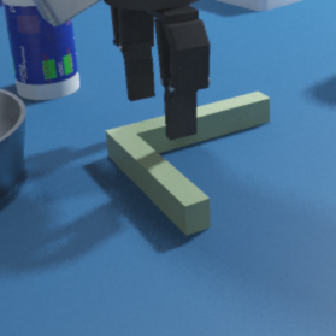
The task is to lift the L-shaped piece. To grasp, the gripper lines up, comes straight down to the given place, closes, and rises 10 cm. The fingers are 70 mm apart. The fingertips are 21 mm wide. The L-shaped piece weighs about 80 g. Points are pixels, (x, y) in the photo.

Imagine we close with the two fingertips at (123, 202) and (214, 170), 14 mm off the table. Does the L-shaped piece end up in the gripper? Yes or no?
Yes
